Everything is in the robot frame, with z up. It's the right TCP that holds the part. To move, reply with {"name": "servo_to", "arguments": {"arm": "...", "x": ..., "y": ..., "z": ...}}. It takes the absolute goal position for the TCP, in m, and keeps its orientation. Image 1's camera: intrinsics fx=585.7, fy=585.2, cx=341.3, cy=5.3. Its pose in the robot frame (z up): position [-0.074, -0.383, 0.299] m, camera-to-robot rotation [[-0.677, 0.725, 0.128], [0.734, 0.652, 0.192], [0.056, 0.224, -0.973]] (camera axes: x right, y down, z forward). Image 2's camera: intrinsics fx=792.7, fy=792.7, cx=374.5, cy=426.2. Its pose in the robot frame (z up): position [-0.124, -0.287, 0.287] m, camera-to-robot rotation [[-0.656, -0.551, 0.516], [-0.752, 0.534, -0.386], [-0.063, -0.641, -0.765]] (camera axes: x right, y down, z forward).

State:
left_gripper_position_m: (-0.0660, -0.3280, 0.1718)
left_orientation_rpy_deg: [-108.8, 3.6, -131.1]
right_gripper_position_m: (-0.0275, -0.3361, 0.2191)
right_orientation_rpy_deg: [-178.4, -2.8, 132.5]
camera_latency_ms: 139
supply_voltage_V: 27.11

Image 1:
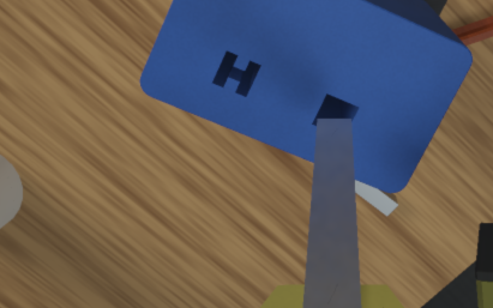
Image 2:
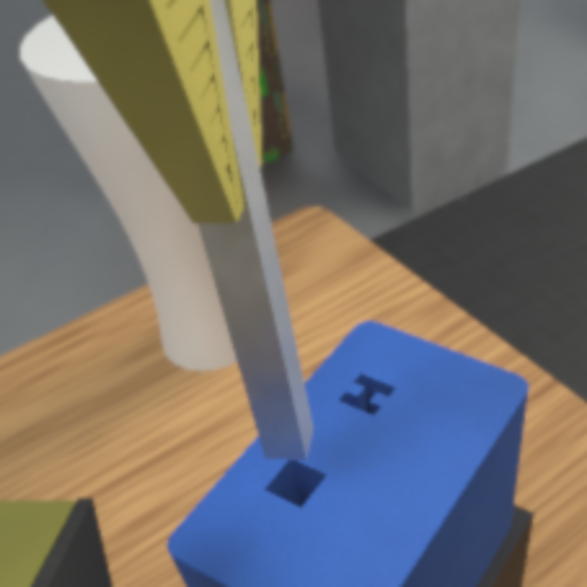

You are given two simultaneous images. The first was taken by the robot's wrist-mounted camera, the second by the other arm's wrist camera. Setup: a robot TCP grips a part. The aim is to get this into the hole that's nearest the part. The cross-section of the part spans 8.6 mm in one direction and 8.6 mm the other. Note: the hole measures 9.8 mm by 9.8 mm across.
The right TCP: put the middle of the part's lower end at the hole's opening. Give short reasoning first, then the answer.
Now at (-0.0275, -0.3361, 0.2191)
Move by (-0.0003, 0.0008, -0.0119)
x: -0.0275 - 0.0003 = -0.0278
y: -0.3361 + 0.0008 = -0.3353
z: 0.2191 - 0.0119 = 0.2072
=> {"name": "servo_to", "arguments": {"arm": "right", "x": -0.0278, "y": -0.3353, "z": 0.2072}}
